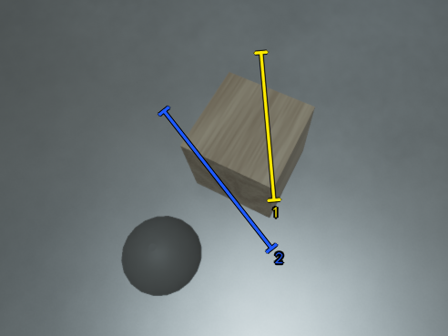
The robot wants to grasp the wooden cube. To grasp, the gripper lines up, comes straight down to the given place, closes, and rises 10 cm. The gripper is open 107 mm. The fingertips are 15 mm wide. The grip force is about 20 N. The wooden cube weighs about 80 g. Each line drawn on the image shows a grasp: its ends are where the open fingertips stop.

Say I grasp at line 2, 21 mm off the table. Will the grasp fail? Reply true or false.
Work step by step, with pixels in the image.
Open fingertips: (163, 110) and (271, 248)
Way in: clear.
The fingers overlap it by 30 mm from their tips.
Width at the pads: 55 mm
Once gripped, the pads press on it about 10° from head-on.
Weight: about 80 g
Center of mass: (250, 148), 25 mm horizontally from the middle of where it's gripped
The pads can hold that.
Answer: false
